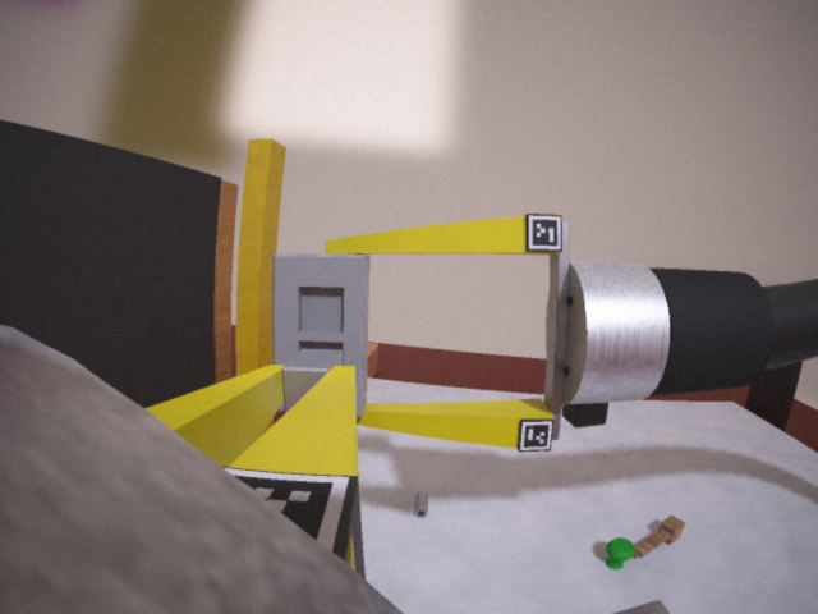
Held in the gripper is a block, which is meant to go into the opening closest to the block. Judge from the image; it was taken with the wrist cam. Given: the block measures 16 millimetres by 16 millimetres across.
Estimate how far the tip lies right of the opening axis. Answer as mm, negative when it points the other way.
+6.9
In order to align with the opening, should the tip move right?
no
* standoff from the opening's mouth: 29.0 mm
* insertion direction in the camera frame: [-0.02, -0.10, 0.99]
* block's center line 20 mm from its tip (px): (312, 382)
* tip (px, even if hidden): (323, 368)
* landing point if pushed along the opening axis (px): (334, 353)
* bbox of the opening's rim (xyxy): [298, 340, 343, 386]
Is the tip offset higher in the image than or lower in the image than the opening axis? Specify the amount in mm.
5.3 mm higher
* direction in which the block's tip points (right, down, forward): [-0.02, -0.10, 0.99]
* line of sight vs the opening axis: 18°
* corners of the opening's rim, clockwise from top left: (298, 340), (343, 342), (343, 386), (299, 384)
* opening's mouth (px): (320, 363)
